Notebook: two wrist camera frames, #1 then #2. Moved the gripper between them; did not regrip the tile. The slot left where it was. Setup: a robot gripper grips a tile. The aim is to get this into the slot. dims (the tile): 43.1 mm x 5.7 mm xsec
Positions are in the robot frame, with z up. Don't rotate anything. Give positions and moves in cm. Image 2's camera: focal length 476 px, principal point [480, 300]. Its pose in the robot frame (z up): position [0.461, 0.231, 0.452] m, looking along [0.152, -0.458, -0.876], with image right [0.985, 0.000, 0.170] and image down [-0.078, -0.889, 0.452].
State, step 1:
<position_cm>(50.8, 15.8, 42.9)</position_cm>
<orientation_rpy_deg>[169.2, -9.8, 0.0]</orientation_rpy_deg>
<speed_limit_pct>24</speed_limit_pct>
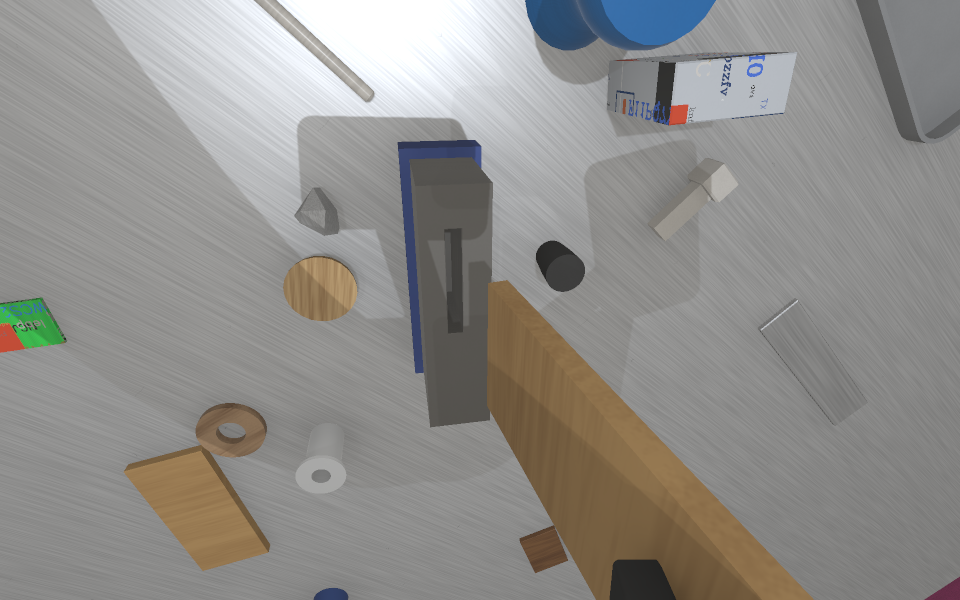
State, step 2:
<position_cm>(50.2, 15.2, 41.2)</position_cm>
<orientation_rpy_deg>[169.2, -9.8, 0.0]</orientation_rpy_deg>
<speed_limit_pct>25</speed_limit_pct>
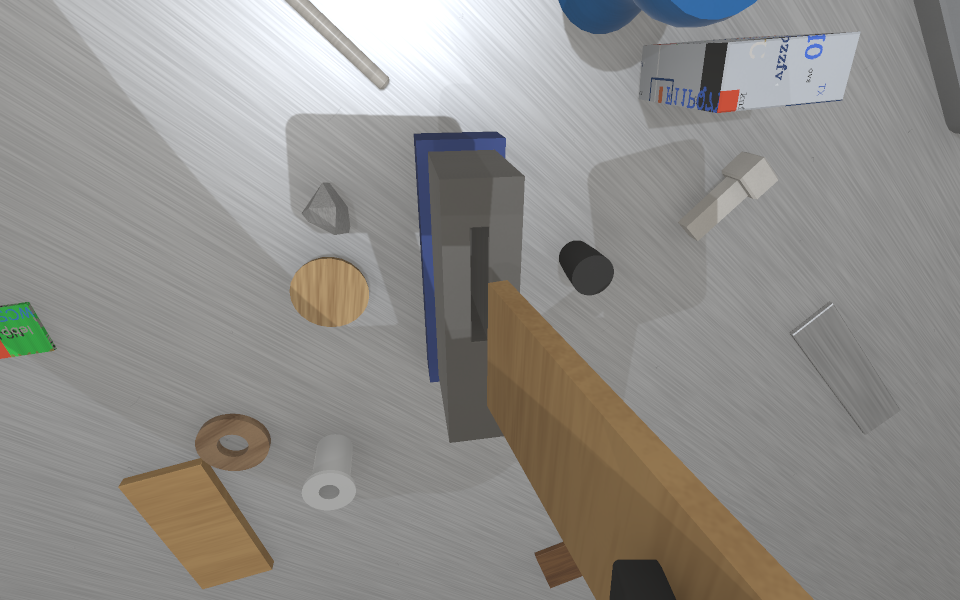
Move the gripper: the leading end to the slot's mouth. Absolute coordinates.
(50.2, 15.8, 38.4)
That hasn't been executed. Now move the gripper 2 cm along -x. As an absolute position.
(48.2, 15.2, 41.2)
